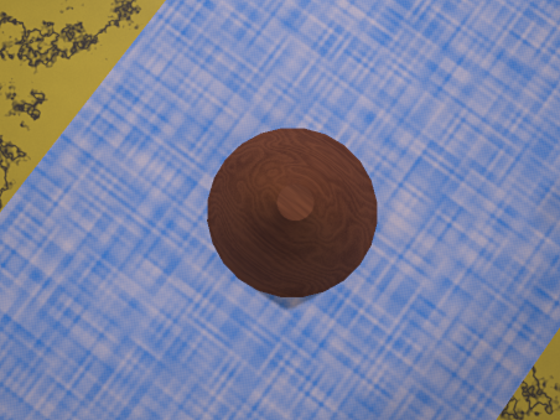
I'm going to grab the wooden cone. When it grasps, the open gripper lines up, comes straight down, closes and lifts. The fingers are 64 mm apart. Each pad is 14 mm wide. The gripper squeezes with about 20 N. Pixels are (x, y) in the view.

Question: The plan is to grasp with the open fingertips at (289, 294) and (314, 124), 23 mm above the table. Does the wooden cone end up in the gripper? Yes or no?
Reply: No
